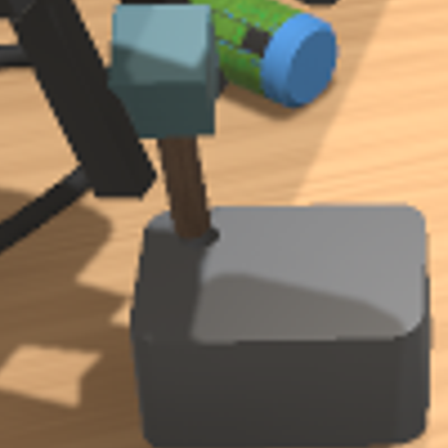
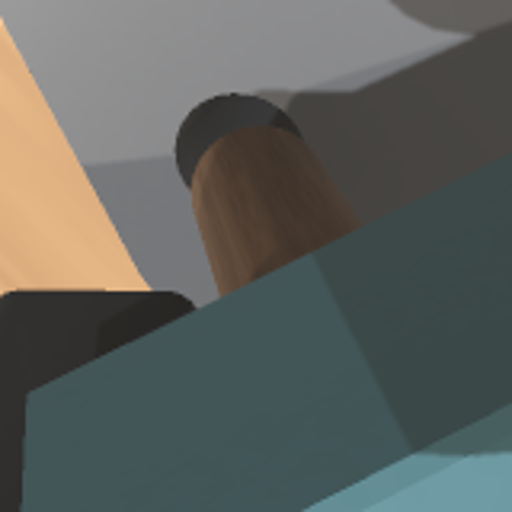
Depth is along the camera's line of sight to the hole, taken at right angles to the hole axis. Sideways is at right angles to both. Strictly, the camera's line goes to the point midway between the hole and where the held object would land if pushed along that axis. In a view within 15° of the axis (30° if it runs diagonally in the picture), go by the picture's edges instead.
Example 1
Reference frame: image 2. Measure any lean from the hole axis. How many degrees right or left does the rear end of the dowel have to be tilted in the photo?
11° left.

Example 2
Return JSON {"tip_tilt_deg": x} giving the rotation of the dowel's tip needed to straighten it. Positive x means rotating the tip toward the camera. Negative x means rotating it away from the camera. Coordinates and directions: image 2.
{"tip_tilt_deg": 18}

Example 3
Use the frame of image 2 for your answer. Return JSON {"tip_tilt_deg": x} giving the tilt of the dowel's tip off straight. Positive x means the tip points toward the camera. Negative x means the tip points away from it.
{"tip_tilt_deg": -18}

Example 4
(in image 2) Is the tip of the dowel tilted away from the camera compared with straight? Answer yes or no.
yes

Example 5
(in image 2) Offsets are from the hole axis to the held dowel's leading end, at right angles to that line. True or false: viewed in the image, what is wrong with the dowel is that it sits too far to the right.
True
